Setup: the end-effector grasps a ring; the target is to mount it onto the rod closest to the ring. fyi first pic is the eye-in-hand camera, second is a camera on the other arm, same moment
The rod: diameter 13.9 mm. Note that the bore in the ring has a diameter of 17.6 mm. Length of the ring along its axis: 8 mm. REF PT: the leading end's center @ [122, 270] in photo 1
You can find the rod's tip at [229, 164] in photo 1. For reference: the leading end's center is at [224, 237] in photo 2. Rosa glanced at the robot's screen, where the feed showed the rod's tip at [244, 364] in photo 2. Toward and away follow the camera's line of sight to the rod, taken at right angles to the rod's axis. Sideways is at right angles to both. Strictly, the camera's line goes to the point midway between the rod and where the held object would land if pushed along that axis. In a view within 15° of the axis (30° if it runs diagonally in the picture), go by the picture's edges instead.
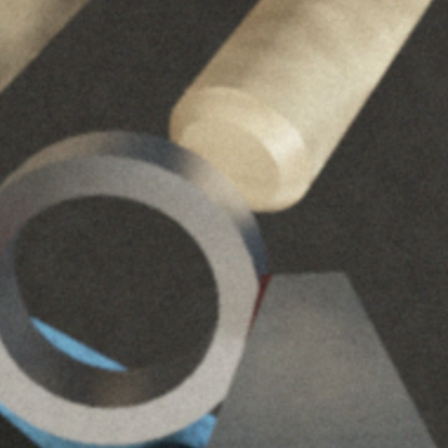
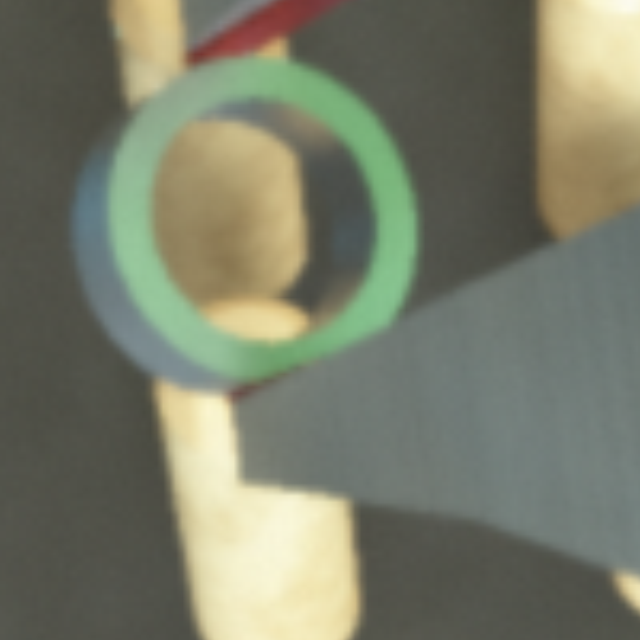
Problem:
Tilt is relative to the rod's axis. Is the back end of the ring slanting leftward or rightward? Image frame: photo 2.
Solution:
It slants rightward.
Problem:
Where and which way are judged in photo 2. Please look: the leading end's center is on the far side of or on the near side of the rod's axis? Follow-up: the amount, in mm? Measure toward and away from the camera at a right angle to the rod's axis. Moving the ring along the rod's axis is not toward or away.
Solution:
far side, 2.5 mm
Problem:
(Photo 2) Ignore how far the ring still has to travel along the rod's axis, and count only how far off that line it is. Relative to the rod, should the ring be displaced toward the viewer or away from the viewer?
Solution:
Toward the viewer
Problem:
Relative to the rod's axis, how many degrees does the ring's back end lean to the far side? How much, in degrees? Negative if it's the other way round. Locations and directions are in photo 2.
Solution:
-22
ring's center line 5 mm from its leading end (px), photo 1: [111, 291]
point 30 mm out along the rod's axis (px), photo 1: [51, 408]
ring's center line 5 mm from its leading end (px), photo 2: [250, 225]
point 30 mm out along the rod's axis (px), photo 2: [216, 157]
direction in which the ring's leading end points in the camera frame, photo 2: [-0.35, 0.28, 0.90]
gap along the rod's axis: 14.8 mm
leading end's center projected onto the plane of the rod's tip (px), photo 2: [237, 336]
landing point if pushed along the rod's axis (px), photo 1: [204, 161]
